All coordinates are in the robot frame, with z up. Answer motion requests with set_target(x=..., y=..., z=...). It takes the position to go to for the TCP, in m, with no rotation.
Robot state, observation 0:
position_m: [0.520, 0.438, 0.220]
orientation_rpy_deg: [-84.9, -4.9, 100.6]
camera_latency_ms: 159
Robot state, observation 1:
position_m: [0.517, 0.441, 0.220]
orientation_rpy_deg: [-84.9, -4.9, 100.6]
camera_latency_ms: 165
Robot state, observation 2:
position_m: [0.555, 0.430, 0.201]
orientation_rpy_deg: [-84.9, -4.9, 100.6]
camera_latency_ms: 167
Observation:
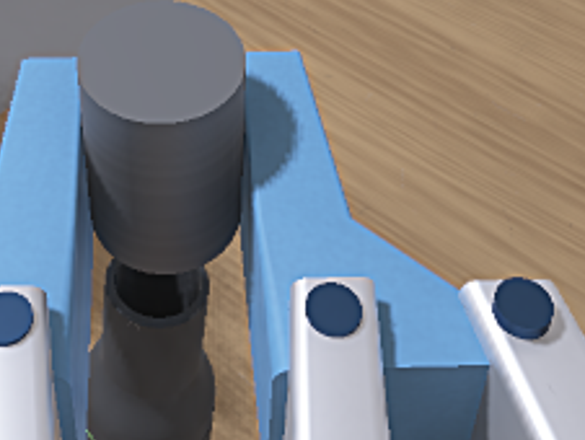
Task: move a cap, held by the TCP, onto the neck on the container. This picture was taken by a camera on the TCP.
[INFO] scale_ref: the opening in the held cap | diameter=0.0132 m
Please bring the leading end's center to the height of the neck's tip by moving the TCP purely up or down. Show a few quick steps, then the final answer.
Now at [0.555, 0.430, 0.201]
Move by [0.000, 0.000, -0.015]
x: 0.555 + 0.000 = 0.555
y: 0.430 + 0.000 = 0.430
z: 0.201 - 0.015 = 0.186
=> set_target(x=0.555, y=0.430, z=0.186)
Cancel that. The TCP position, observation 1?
[0.517, 0.441, 0.220]
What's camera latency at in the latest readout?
167 ms
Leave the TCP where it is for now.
set_target(x=0.555, y=0.430, z=0.201)
